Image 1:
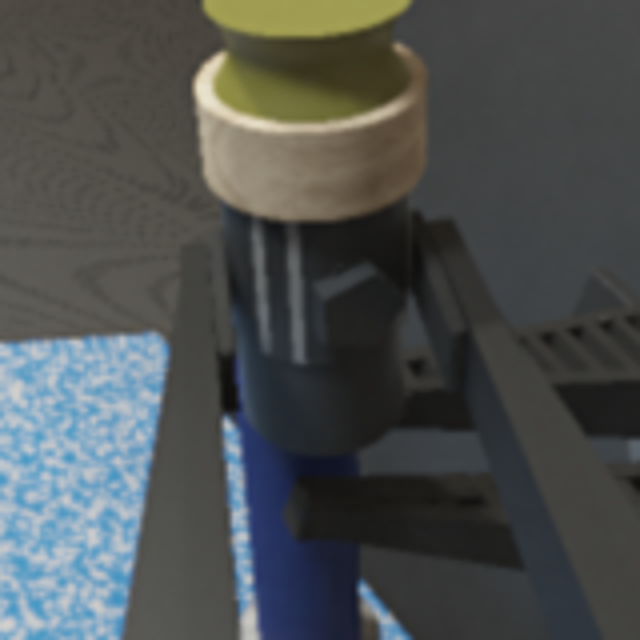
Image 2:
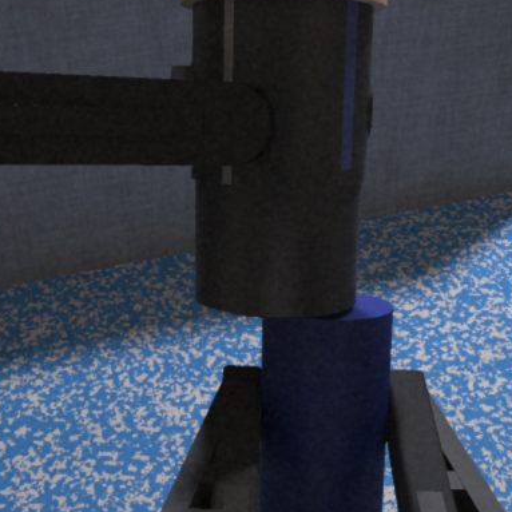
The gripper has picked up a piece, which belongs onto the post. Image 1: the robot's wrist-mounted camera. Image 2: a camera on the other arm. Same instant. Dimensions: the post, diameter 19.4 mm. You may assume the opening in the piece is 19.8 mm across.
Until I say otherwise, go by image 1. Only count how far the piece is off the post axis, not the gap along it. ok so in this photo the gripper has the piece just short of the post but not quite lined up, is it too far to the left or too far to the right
too far to the right
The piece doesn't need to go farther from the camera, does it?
Yes, it does.
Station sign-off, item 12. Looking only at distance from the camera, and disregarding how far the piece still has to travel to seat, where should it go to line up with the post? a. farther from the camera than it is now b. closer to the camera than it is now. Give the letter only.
a
